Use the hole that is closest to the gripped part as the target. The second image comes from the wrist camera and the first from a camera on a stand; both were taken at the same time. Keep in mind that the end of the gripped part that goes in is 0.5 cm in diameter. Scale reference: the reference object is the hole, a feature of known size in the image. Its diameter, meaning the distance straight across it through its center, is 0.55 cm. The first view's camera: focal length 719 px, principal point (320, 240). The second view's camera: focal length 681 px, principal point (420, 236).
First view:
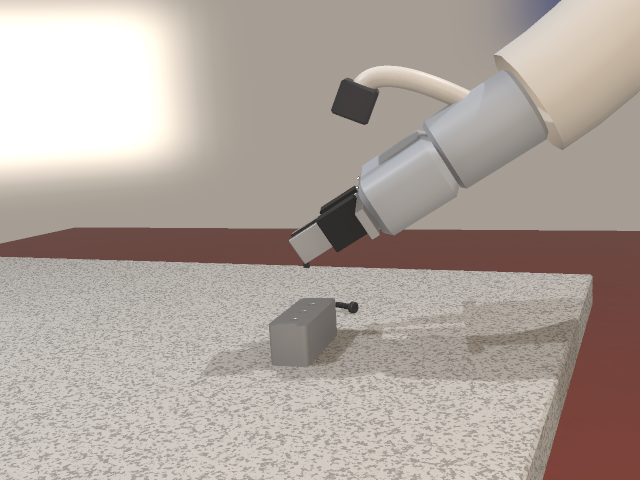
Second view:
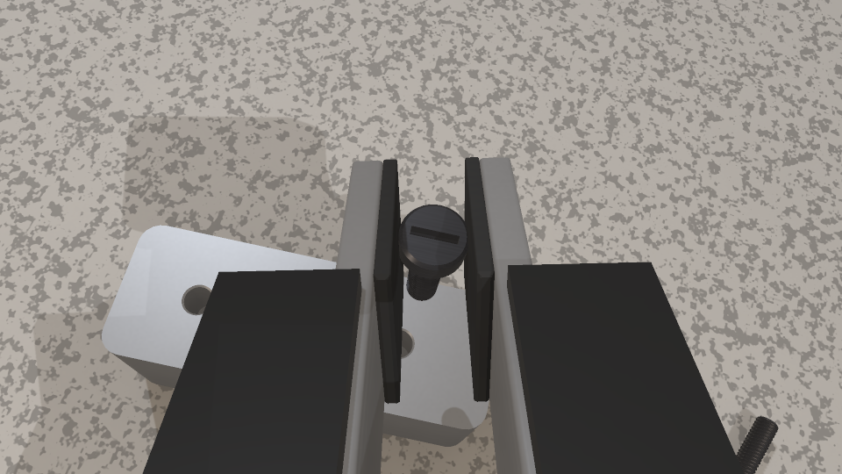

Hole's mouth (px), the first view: (311, 304)
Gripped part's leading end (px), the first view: (306, 267)
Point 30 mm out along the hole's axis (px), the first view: (309, 263)
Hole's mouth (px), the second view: (398, 343)
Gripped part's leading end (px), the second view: (421, 286)
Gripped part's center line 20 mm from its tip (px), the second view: (434, 236)
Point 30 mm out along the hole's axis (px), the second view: (409, 292)
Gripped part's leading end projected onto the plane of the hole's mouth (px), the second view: (409, 332)
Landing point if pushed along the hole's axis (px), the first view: (308, 303)

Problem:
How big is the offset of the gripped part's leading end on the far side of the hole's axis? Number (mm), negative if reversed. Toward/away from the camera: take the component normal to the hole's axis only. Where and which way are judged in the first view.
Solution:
+2

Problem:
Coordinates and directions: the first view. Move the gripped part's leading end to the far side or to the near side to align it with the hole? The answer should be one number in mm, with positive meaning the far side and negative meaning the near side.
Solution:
-2

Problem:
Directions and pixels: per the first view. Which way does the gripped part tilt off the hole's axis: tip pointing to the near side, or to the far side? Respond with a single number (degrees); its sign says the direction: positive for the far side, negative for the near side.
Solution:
0
